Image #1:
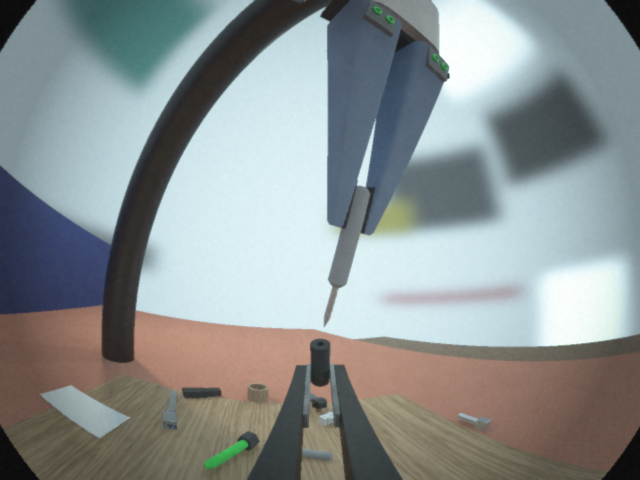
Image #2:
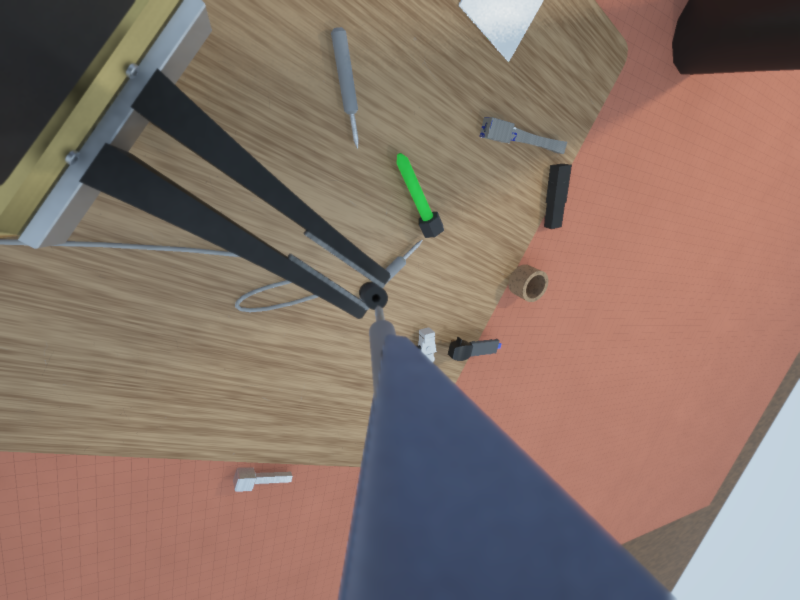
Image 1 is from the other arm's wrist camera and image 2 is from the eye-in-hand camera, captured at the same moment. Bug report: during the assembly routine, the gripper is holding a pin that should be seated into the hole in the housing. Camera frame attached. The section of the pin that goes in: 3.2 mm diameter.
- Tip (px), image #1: (324, 327)
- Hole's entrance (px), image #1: (320, 343)
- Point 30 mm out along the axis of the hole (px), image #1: (320, 287)
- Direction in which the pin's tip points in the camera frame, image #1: [-0.25, 0.97, 0.04]
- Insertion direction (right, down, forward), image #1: [0.00, 0.99, 0.14]
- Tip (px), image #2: (378, 306)
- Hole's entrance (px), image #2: (376, 298)
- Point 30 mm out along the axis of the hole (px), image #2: (387, 308)
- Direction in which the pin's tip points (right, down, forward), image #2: [-0.10, -0.37, 0.92]
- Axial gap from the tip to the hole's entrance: 9.2 mm
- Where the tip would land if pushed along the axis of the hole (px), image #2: (375, 303)
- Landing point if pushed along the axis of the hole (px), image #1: (324, 342)
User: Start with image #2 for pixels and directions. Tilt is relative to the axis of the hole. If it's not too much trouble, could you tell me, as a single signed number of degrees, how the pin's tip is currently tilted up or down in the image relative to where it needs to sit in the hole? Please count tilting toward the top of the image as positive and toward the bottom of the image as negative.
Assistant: +15°
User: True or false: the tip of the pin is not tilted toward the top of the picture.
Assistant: False
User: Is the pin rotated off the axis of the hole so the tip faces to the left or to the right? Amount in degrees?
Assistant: 4° right
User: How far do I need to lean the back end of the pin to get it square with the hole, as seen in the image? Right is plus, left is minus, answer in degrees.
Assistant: 4°
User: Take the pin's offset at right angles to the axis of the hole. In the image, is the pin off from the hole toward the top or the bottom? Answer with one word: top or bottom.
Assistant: bottom
